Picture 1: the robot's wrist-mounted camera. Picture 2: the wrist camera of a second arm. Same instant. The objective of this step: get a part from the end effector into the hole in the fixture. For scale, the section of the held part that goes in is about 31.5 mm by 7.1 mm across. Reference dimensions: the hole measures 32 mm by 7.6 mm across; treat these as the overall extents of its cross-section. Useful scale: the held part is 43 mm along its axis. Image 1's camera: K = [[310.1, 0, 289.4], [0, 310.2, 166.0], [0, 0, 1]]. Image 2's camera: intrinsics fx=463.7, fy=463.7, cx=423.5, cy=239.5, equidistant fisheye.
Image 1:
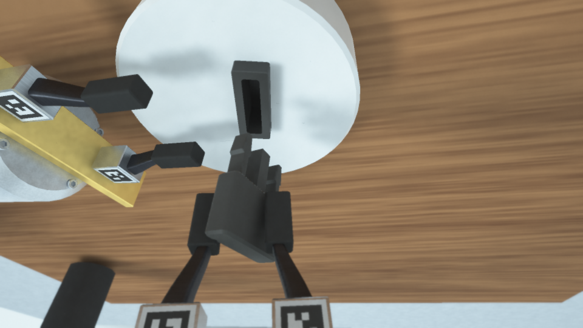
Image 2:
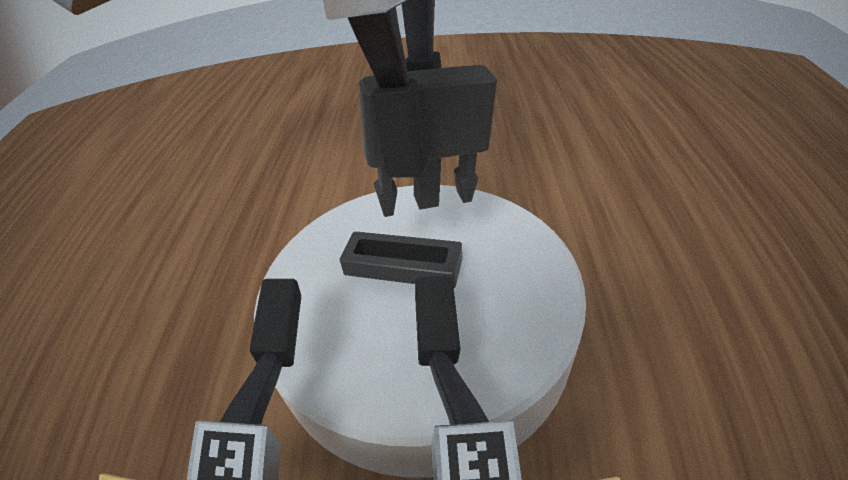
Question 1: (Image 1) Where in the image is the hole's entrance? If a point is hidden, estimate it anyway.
[252, 109]

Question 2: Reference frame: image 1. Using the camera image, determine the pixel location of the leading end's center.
[260, 153]

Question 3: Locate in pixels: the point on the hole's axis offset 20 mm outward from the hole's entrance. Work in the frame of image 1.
[246, 141]

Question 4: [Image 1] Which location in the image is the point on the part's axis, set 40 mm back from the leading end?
[245, 241]

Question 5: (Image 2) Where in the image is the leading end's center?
[426, 201]

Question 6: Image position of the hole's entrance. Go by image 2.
[400, 250]

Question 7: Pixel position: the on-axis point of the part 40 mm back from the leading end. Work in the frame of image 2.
[428, 87]

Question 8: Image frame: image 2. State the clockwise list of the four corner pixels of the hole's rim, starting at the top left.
[359, 238], [449, 247], [444, 263], [352, 253]

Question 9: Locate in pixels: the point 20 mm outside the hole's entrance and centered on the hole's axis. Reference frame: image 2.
[392, 204]

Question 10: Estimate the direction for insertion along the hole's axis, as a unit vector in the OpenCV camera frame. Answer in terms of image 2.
[0.08, 0.73, 0.68]

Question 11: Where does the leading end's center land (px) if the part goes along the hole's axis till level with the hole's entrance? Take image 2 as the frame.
[430, 243]

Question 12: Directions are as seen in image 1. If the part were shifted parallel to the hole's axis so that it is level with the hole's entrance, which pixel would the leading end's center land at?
[263, 124]

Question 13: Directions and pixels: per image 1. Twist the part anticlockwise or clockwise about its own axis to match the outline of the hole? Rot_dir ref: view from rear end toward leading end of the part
Clockwise

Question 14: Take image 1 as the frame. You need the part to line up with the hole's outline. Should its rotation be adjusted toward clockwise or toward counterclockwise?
It should be adjusted toward clockwise.

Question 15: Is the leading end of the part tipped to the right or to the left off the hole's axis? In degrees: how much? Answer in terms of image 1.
Right, 1°

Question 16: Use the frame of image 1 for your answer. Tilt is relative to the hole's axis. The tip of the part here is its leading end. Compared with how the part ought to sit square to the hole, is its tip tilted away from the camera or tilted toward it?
Toward it

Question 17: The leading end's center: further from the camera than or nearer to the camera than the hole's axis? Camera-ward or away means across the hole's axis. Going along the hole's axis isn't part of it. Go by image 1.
Further

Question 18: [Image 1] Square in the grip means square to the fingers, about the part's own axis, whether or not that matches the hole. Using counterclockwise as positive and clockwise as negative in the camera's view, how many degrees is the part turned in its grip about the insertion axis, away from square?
+29°

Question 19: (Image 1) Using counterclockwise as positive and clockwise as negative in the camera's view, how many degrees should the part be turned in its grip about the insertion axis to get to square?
-29°

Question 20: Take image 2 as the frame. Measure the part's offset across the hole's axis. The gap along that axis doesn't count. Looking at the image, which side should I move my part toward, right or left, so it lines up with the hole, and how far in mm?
Left, 10.3 mm
